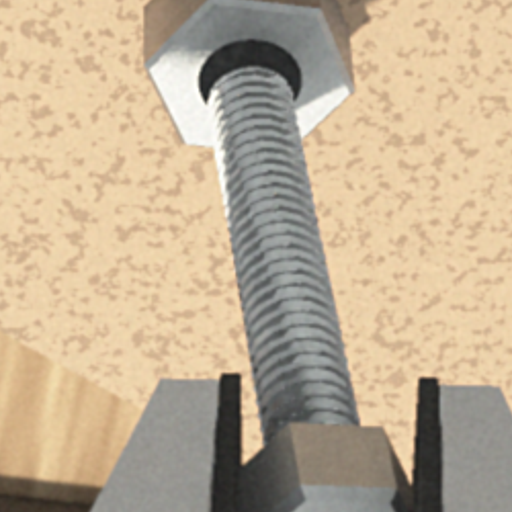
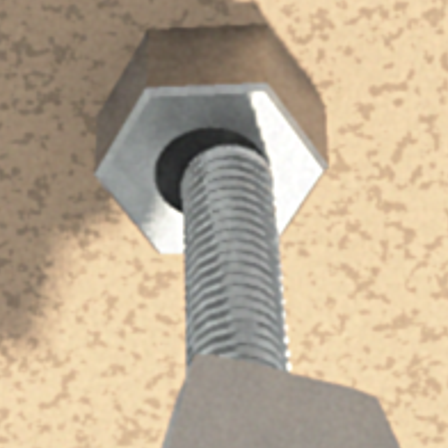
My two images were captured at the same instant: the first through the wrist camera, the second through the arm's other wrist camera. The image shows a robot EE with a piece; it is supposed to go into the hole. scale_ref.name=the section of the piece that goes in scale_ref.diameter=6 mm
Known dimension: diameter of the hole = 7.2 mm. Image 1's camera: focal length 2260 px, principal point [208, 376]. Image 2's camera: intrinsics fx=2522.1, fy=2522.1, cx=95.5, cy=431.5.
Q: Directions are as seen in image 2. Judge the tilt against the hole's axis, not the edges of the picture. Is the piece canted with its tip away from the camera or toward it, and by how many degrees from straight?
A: Tip away from the camera, 5°
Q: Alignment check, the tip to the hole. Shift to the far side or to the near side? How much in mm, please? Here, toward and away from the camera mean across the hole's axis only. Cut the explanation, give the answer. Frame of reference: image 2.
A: 0.4 mm to the near side
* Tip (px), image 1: [249, 98]
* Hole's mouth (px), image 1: [250, 81]
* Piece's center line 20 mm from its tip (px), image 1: [286, 295]
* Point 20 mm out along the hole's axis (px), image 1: [258, 280]
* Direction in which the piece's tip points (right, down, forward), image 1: [-0.10, -0.70, 0.71]
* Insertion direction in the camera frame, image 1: [-0.01, -0.71, 0.71]
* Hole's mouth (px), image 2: [211, 174]
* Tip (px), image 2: [228, 183]
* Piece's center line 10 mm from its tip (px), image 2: [232, 270]
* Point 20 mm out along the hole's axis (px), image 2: [209, 380]
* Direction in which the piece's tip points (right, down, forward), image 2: [0.02, -0.60, 0.80]
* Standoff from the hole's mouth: 0.4 mm
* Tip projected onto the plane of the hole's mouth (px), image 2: [228, 179]
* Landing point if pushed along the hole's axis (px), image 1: [249, 95]
